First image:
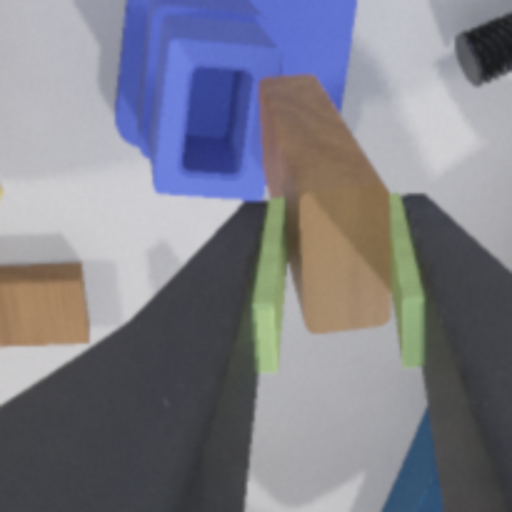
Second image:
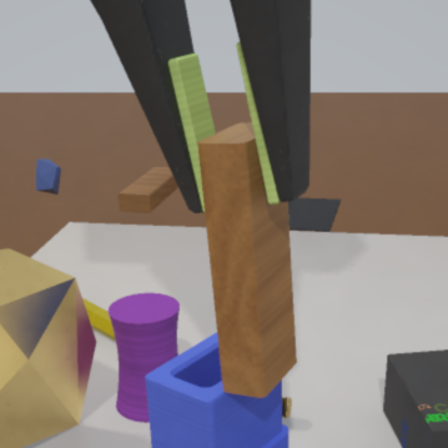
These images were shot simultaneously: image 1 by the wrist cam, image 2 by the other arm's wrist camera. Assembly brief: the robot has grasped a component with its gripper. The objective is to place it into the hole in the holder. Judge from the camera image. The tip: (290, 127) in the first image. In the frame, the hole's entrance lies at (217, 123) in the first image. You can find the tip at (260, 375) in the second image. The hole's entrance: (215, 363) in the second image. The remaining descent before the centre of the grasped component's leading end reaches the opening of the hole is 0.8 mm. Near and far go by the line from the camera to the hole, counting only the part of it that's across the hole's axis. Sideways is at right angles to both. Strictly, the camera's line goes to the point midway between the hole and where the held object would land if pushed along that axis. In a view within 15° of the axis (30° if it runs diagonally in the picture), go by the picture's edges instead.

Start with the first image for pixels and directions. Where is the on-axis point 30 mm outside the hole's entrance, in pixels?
(239, 179)
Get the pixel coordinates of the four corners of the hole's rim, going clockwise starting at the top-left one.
(193, 67), (255, 72), (241, 176), (181, 172)
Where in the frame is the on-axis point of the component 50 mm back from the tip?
(333, 231)
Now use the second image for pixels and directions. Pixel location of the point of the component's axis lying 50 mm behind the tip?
(245, 178)
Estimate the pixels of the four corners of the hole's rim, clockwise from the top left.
(170, 373), (222, 341), (257, 353), (207, 387)
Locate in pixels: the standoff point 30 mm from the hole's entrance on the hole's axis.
(210, 255)
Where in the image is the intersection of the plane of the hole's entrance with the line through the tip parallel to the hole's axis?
(260, 378)
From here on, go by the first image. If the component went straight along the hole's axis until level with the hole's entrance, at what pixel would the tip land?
(289, 126)
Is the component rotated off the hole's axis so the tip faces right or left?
Right
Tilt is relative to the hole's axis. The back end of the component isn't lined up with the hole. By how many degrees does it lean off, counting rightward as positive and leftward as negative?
-4°
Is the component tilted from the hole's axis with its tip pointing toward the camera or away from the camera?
Away
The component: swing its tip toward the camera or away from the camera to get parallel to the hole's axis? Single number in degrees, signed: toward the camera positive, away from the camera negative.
3
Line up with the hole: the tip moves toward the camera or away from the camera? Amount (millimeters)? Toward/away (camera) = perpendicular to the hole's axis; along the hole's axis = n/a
Toward, 7.5 mm
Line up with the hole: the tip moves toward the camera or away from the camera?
Toward
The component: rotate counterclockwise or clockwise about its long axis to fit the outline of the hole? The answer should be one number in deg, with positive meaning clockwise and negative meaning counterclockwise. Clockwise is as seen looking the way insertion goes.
11
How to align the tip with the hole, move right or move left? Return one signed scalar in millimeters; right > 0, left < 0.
-12.2
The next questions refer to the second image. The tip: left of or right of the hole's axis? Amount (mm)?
Right, 11.7 mm
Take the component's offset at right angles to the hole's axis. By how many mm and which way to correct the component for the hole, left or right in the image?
11.7 mm left
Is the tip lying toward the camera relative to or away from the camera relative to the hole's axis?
Toward
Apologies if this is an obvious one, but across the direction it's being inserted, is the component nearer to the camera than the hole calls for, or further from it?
nearer
